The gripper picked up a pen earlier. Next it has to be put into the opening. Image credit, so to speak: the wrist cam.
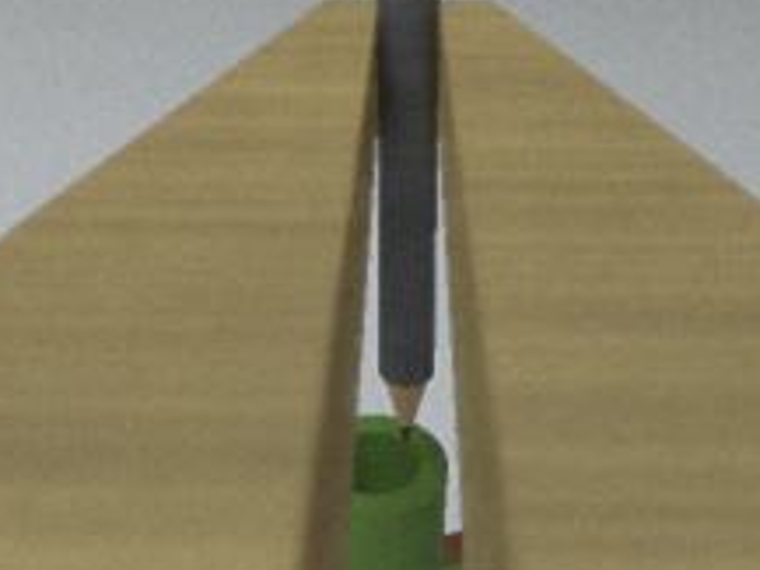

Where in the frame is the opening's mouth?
(374, 461)
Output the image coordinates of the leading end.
(406, 438)
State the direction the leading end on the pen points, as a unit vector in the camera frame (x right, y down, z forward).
[0.00, 0.96, 0.28]
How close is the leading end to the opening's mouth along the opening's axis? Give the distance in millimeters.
5.1 mm
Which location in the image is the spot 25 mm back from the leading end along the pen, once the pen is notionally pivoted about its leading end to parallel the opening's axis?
(415, 266)
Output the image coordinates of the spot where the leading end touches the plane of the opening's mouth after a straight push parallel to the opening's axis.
(404, 471)
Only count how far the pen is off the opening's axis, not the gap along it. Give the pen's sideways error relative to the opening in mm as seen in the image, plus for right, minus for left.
+4.0 mm
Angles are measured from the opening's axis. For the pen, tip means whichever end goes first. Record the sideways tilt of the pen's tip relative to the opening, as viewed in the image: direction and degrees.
Right, 2°
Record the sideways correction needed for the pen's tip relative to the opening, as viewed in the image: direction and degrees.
Left, 2°
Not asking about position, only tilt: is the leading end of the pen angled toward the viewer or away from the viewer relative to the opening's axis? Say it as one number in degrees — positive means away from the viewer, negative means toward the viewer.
0
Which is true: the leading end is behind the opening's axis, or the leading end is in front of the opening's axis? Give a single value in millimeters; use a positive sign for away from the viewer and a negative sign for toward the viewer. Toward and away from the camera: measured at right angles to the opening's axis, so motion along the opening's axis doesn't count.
-1.5
